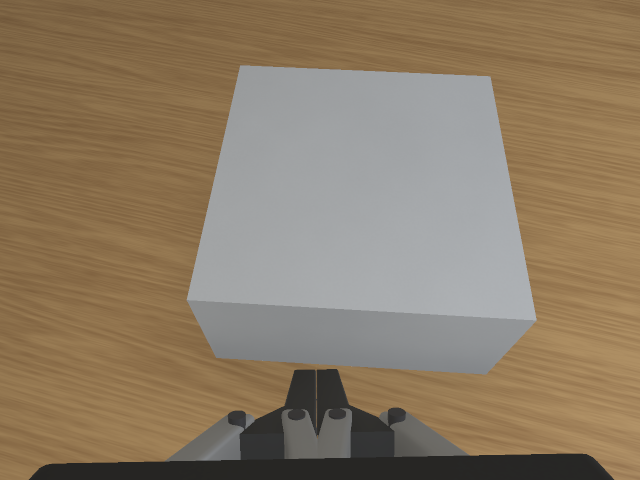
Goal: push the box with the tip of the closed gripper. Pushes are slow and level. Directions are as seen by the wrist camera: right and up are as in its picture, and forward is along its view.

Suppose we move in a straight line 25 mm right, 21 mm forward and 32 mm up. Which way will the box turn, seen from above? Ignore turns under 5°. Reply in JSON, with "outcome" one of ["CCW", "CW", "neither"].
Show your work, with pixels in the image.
The push goes from (316, 397) to (386, 292).
In the image, it goes mostly up.
The center of mass is at (357, 212). Projected to the push's height, it's at (359, 198).
The push's line passes right of the center of mass.
Pushing up, right of the center of mass, turns it counterclockwise.
Answer: {"outcome": "CCW"}
